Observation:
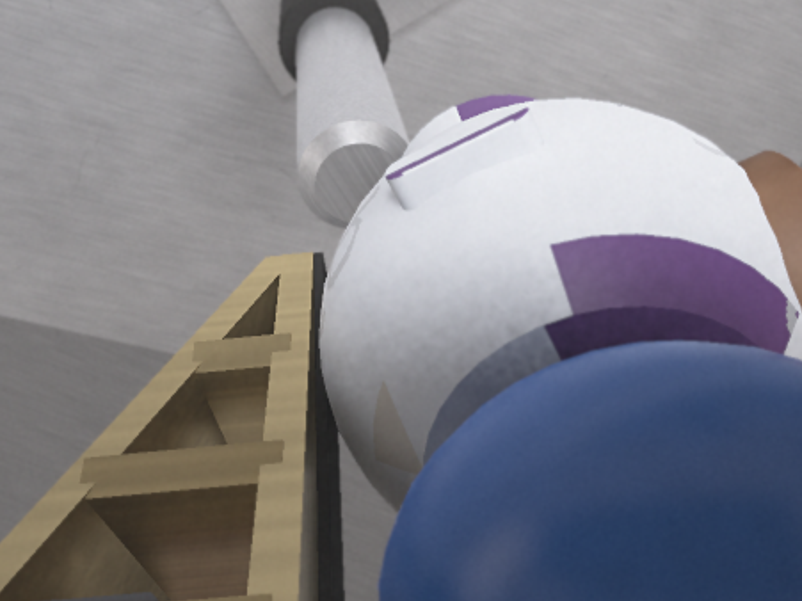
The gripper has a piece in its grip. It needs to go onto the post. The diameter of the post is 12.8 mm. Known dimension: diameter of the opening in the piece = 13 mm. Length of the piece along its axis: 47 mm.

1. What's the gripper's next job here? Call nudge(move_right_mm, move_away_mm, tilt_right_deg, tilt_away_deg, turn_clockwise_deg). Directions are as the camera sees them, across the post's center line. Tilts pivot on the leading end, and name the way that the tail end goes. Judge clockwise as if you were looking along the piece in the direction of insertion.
nudge(-11.8, 1.8, 3, 2, 0)
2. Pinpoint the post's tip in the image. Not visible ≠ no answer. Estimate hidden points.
[358, 184]
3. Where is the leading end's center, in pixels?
[495, 194]
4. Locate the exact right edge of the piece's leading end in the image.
[598, 162]
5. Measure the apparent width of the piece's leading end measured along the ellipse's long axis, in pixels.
212 px
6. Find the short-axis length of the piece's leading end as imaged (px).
186 px
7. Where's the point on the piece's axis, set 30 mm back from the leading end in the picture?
[598, 442]
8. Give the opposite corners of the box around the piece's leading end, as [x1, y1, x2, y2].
[391, 94, 600, 283]
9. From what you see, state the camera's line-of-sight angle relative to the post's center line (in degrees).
25°
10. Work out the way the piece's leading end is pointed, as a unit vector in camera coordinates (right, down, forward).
[-0.02, -0.45, 0.89]
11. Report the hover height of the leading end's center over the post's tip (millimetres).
14.7 mm
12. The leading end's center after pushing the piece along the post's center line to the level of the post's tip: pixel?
[462, 132]
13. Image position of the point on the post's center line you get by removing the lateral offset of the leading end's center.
[371, 254]
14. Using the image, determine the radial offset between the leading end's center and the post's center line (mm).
12.0 mm
